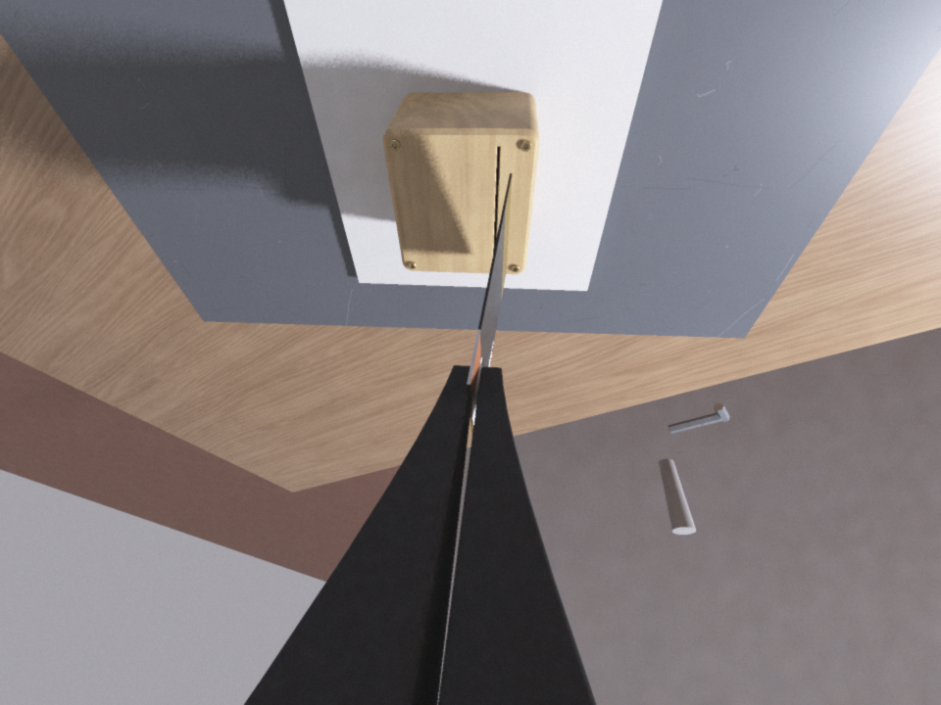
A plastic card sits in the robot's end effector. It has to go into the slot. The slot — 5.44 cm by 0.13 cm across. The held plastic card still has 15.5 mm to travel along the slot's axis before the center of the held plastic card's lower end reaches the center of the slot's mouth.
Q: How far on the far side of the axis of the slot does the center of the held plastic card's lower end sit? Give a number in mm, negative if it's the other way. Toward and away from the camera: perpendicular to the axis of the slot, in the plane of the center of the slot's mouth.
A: 0.0
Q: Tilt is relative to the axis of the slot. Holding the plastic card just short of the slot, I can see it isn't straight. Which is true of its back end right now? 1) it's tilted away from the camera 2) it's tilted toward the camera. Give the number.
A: 1
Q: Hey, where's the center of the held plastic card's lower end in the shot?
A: x=507, y=228
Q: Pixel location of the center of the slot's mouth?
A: x=496, y=209
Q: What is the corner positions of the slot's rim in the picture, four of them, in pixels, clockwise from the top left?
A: x=496, y=149, x=500, y=149, x=495, y=258, x=492, y=258
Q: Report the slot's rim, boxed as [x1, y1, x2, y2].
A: [492, 149, 500, 258]
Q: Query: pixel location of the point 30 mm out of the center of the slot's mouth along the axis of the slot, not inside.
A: x=493, y=248
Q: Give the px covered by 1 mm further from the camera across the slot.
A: 2.1
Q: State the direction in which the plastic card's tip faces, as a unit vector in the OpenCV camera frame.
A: [0.19, -0.85, 0.49]
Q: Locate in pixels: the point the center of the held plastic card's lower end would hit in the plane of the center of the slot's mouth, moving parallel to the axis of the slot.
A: x=508, y=209
